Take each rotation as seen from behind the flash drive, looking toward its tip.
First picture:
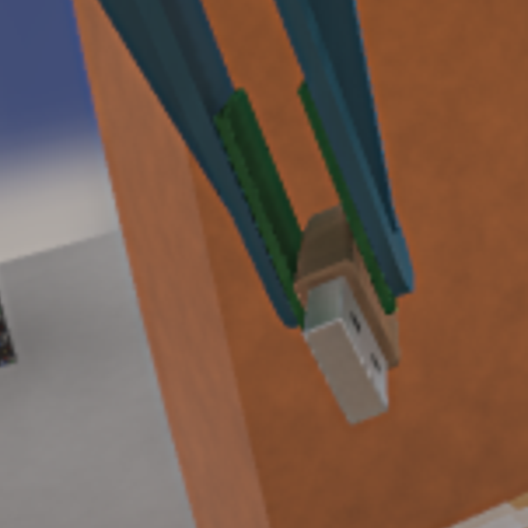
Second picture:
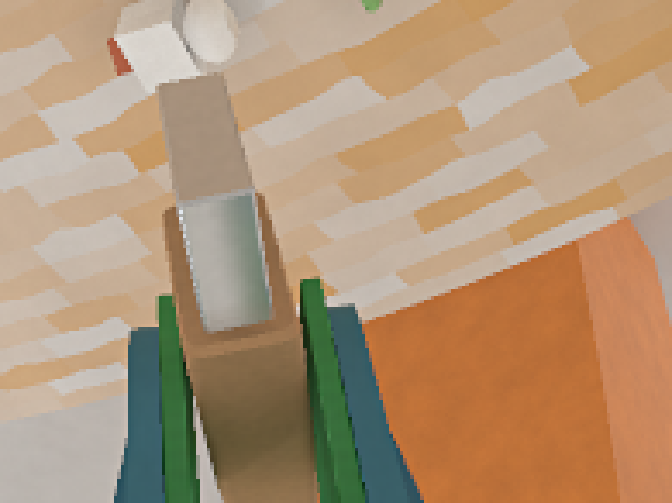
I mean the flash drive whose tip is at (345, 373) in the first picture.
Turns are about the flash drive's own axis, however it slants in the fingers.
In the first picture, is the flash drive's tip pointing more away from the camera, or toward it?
toward
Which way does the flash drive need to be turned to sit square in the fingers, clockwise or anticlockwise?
anticlockwise
